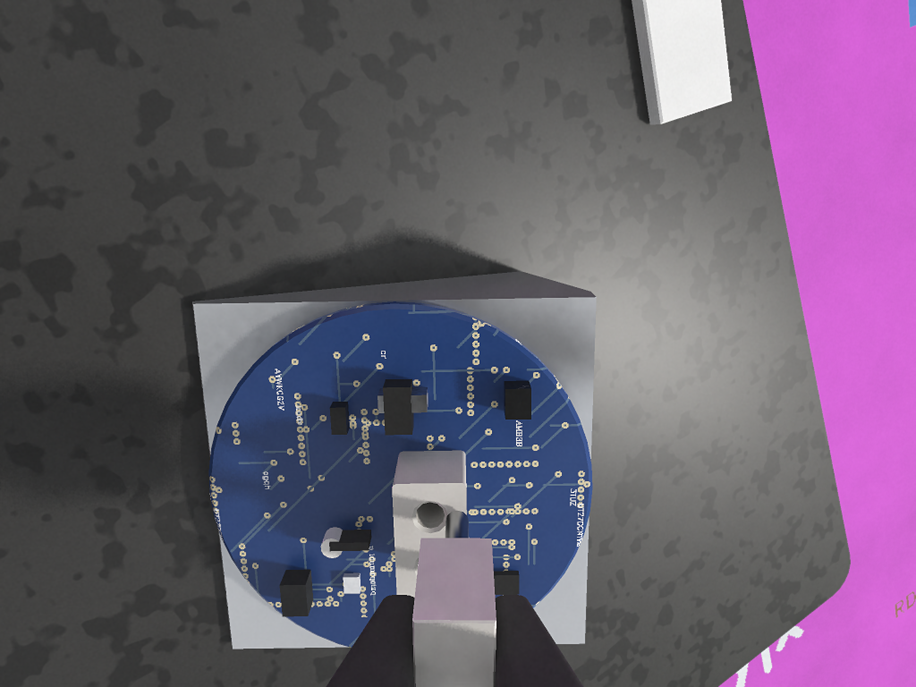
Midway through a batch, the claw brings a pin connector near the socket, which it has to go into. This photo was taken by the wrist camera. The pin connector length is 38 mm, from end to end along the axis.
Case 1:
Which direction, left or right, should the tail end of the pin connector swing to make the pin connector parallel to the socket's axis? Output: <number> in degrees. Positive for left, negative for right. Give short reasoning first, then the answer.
Tip at [457, 545]
30 mm back along its center line: [455, 648]
If it were straight, that would be at [457, 638]
The difference has a component of 1.5 px left
At about 5.87 px/mm, that's 1.5 / 5.87 = 0.3 mm
Its tail end leans asin(0.3 / 30) = 1° that way, so its tip points right
Answer: -1
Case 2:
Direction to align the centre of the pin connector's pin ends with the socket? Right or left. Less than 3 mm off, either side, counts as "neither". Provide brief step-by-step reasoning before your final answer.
Tip at [457, 545], socket at [430, 542]
Gap along the axis ≈ 0.7 mm
Pushed straight in, it lands at [457, 543]
Its miss has a component of 26.5 px right
Scale that way ≈ 4.74 px/mm
Offset = 26.5 / 4.74 = 5.6 mm
Answer: Left
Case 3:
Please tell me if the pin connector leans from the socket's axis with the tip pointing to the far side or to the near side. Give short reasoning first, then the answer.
Tip at [457, 545]
30 mm back along its center line: [455, 648]
If it were straight, that would be at [457, 638]
The difference has a component of 10.3 px to the far side
At about 5.04 px/mm, that's 10.3 / 5.04 = 2.0 mm
Its tail end leans asin(2.0 / 30) = 4° that way, so its tip points to the near side
Answer: Near side
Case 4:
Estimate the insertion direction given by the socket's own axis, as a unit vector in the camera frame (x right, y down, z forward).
[0.00, -0.26, 0.97]
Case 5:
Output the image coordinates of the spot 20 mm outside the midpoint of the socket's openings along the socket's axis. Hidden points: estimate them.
[426, 599]
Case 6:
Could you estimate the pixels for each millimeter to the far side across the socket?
4.2
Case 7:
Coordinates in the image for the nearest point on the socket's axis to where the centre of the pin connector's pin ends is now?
[430, 544]
